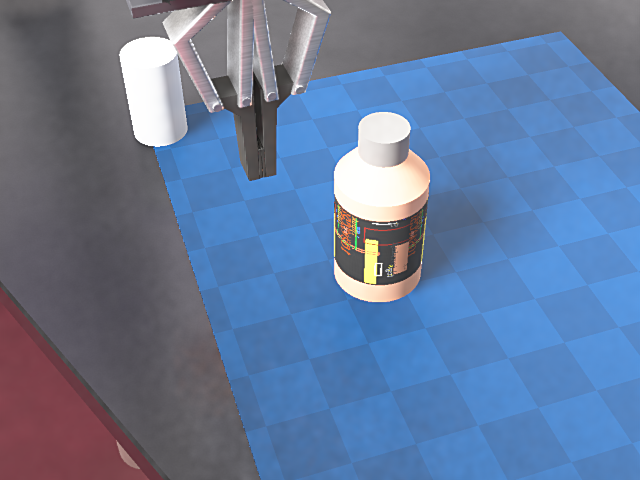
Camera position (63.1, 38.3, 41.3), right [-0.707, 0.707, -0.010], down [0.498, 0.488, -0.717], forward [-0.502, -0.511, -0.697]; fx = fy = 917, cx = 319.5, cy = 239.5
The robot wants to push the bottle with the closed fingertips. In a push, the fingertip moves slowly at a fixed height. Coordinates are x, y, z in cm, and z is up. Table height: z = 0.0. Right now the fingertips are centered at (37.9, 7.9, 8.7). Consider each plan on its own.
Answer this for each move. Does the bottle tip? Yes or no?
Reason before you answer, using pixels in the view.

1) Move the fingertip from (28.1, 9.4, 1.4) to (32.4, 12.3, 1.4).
Center of mass: (380, 215)
Path: (390, 195) to (378, 250)
The push is 1.4 cm up, and the edge of the base is 2.7 cm past the center of mass.
Tipping takes table friction over about 1.9, and most tables have less.
Answer: No

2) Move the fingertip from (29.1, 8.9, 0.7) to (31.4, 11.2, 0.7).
Center of mass: (380, 215)
Path: (374, 207) to (377, 241)
The push is 0.7 cm up, and the edge of the base is 2.7 cm past the center of mass.
Tipping takes table friction over about 3.9, and most tables have less.
Answer: No

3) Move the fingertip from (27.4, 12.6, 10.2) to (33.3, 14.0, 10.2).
Center of mass: (380, 215)
Path: (448, 100) to (397, 157)
The push is 10.2 cm up, and the edge of the base is 2.7 cm past the center of mass.
Tipping takes table friction over about 0.3, and most tables have more.
Answer: Yes
